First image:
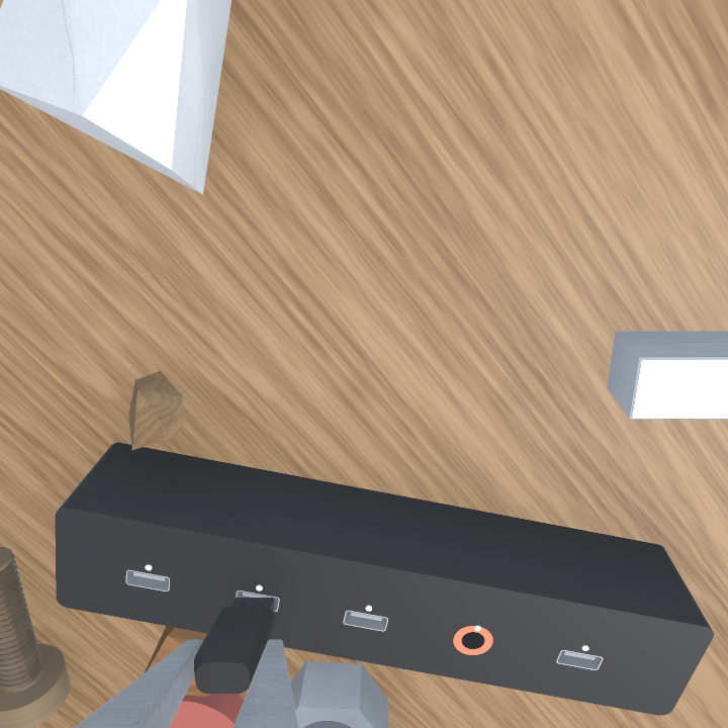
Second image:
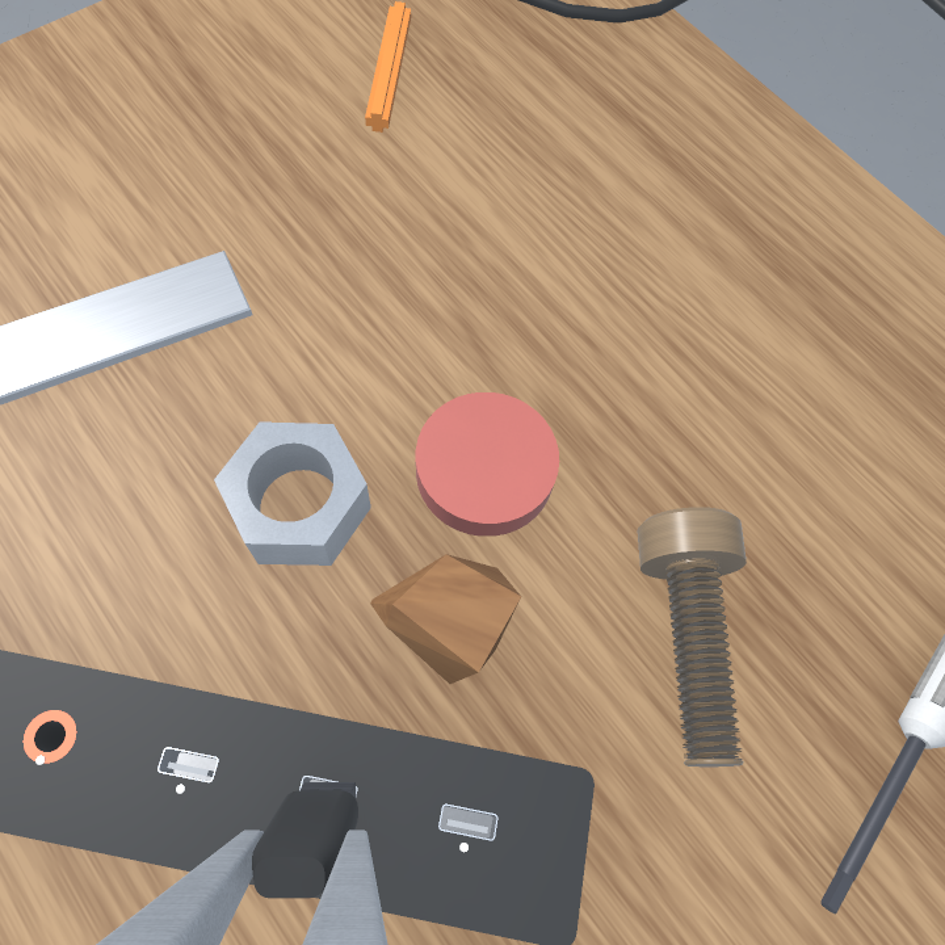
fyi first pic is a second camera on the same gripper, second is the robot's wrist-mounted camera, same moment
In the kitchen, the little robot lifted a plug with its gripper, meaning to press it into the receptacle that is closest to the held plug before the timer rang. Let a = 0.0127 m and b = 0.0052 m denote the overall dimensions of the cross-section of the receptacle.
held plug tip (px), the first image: (254, 604)
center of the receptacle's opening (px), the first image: (257, 600)
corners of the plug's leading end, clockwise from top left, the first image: (234, 597), (274, 597), (274, 612), (234, 612)
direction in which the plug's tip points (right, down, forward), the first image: [0.00, -0.02, 1.00]
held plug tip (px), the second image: (329, 791)
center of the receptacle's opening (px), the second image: (327, 793)
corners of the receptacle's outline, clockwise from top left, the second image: (304, 776), (356, 787), (351, 810), (298, 799)
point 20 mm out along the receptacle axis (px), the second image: (317, 790)
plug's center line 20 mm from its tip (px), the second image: (313, 826)
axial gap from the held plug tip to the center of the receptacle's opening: 1.2 mm
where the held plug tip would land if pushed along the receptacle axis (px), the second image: (330, 791)
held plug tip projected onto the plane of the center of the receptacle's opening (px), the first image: (255, 601)
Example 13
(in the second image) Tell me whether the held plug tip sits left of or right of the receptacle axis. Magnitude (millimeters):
0.6 mm right
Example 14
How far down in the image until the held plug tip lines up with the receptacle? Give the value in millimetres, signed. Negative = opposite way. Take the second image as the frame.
0.4
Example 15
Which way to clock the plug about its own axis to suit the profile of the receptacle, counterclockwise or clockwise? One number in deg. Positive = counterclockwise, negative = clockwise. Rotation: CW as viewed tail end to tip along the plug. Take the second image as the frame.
-11
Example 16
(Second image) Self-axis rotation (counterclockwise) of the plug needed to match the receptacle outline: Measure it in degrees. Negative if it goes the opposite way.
-11
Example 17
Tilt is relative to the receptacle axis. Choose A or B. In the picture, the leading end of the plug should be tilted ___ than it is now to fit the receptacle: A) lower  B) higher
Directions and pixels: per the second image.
A
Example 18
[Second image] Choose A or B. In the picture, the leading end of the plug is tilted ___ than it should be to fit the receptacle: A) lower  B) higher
B
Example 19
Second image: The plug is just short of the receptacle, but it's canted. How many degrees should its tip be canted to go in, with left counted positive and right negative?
+3°
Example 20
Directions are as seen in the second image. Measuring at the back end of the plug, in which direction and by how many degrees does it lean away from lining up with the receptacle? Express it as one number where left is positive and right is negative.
+3°
